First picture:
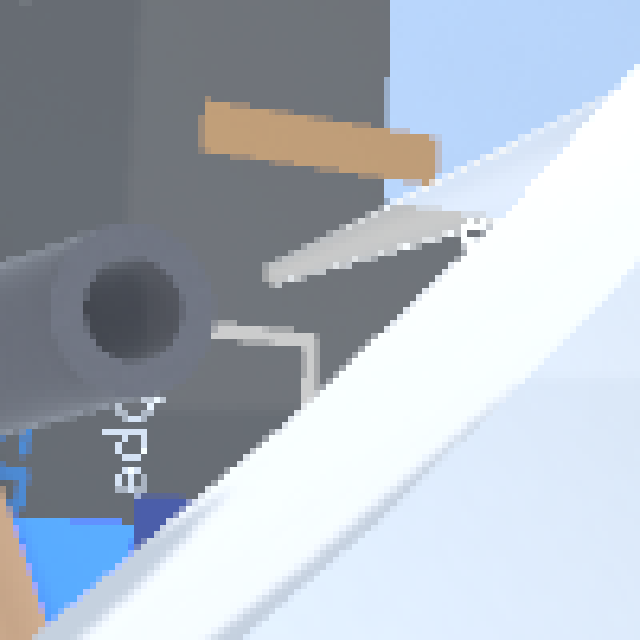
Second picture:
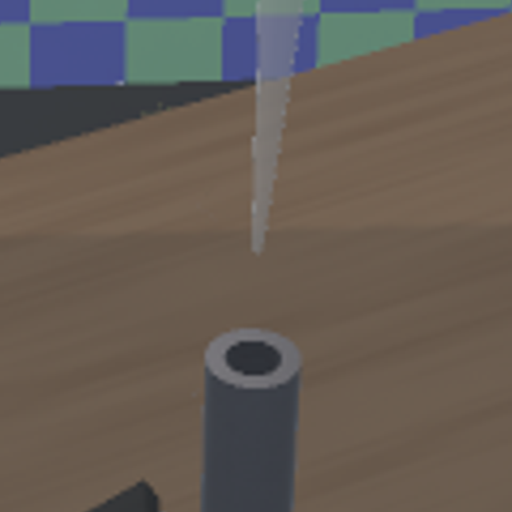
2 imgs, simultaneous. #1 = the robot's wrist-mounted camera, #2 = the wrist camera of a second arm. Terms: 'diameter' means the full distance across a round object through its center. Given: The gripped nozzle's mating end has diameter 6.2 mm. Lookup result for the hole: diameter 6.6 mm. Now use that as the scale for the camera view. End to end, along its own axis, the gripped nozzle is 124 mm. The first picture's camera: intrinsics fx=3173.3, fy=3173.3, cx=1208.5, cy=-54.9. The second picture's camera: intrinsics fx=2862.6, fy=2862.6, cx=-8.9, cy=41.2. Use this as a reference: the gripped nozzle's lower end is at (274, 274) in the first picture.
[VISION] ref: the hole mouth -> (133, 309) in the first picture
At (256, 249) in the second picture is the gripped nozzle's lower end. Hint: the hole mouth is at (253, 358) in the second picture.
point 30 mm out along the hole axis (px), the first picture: (387, 231)
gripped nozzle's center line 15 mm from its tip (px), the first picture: (410, 221)
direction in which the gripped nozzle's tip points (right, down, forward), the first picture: [-0.71, 0.27, 0.65]
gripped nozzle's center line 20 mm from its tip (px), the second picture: (271, 102)
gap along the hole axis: 16.1 mm
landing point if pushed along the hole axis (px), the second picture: (252, 362)
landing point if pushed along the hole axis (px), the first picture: (144, 314)
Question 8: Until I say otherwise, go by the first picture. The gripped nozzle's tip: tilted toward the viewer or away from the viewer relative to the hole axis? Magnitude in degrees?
toward, 1 deg
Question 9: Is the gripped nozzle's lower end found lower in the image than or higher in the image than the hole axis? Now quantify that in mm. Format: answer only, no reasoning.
lower, 0.5 mm
